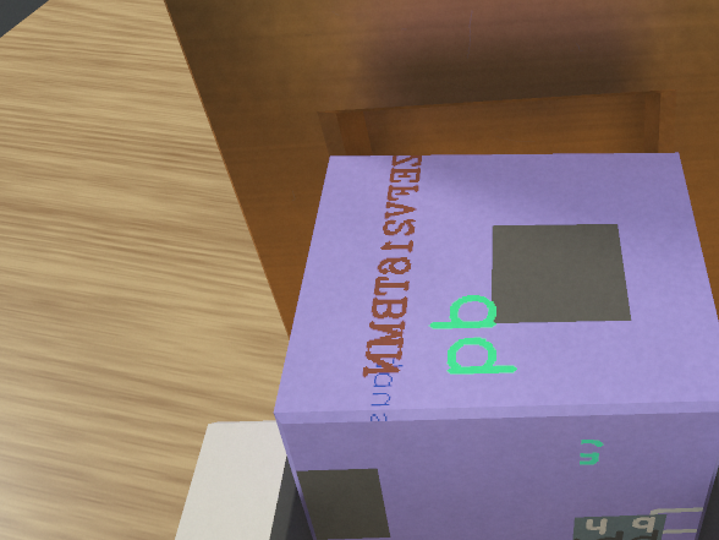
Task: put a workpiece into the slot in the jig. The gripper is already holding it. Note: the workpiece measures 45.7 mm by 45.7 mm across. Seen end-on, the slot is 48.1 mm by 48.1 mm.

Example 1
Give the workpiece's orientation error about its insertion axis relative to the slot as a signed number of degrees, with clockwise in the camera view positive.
4.0°
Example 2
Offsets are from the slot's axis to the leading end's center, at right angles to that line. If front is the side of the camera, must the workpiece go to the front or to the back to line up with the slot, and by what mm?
To the back, 4.8 mm.
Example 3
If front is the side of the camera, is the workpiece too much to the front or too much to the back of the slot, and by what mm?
Too much to the front, 4.8 mm.
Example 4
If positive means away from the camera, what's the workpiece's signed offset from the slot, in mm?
-4.8 mm
